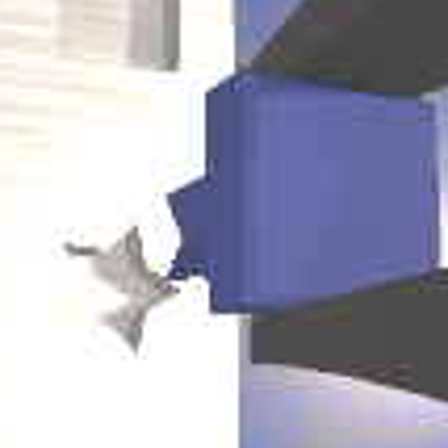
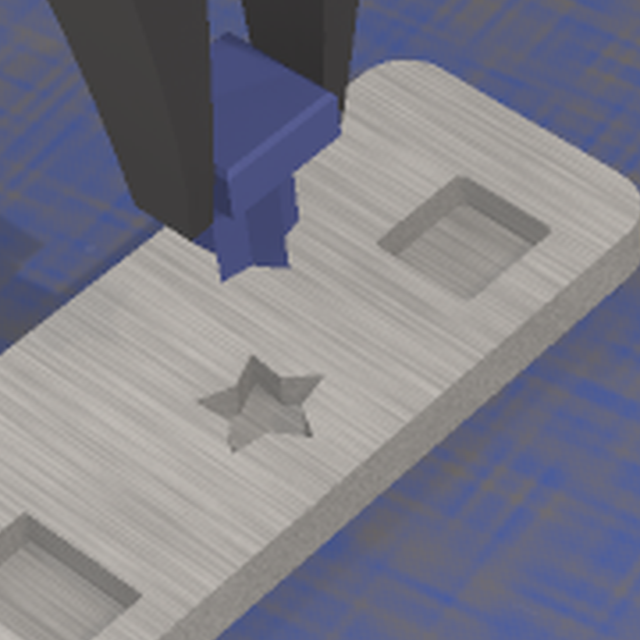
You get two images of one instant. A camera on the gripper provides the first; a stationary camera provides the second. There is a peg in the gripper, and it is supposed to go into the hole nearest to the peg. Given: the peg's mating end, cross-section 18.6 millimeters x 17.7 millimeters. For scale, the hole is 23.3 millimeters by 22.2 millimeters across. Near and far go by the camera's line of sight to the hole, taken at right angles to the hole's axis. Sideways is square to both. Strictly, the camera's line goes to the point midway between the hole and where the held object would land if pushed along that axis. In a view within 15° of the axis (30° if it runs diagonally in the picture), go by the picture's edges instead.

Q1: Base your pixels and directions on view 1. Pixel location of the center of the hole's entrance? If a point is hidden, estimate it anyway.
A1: (117, 287)

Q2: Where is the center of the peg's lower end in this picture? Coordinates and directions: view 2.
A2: (248, 246)

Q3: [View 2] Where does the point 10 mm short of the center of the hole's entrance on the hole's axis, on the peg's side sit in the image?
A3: (257, 365)

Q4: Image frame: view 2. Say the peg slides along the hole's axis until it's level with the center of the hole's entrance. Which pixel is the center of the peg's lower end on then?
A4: (268, 400)

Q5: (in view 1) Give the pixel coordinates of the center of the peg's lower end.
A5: (215, 242)

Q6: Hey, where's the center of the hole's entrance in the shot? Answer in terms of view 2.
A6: (263, 404)

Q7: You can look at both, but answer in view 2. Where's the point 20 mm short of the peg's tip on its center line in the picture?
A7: (235, 162)

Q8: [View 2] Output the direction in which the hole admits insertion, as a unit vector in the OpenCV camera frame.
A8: [-0.02, 0.74, 0.67]

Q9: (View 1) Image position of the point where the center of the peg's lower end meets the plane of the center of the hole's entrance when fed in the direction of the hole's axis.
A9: (118, 280)

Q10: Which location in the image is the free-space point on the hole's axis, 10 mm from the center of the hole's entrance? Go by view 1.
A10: (138, 279)

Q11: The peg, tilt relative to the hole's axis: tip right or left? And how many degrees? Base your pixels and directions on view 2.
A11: 1° right

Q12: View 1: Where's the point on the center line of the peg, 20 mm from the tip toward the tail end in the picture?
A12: (287, 216)

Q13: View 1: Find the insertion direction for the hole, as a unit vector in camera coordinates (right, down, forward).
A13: [-0.43, 0.00, 0.90]
